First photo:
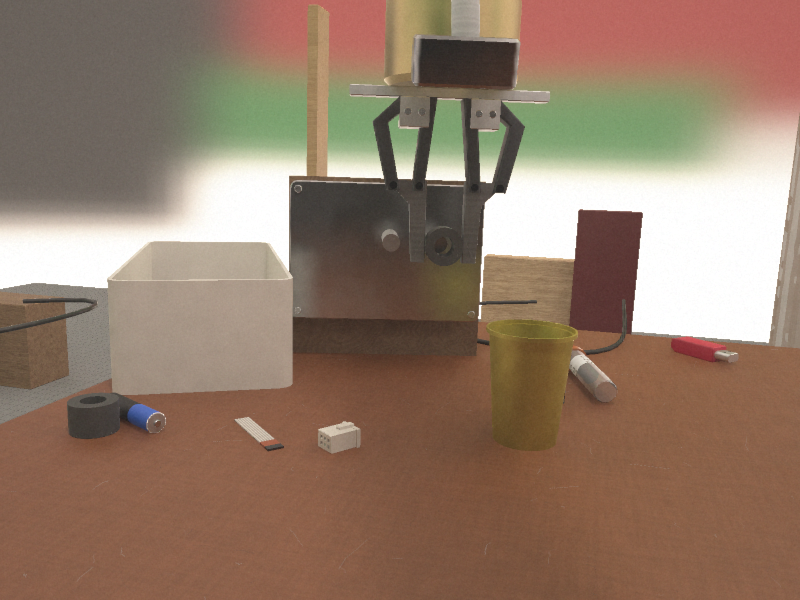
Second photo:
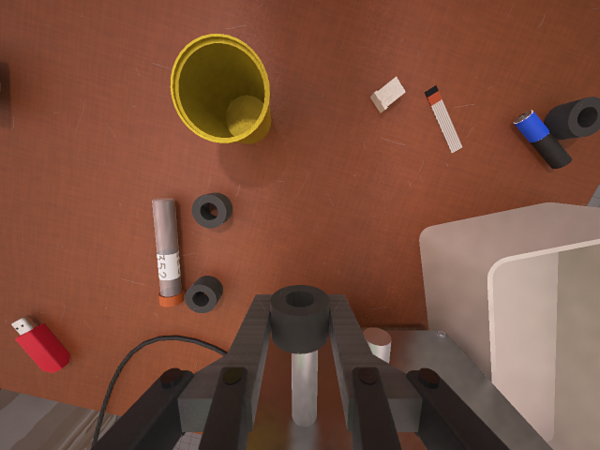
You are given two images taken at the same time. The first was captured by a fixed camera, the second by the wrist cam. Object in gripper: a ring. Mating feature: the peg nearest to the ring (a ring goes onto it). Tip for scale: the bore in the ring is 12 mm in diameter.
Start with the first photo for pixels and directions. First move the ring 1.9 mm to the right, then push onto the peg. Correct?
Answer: Not yet. That move goes the wrong way. Shift the ring 1.9 mm to the left. Then slide it straight on.
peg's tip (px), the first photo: (438, 244)
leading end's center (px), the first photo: (441, 244)
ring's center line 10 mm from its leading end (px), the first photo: (443, 246)
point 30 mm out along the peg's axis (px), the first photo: (443, 249)
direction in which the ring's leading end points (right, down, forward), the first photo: [-0.04, -0.18, 0.98]
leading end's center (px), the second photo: (299, 333)
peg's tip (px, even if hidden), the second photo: (304, 336)
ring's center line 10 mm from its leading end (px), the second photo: (299, 311)
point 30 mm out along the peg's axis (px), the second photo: (305, 266)
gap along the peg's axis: 1.2 mm
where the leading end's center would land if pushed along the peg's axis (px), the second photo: (299, 336)
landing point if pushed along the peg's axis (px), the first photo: (441, 244)
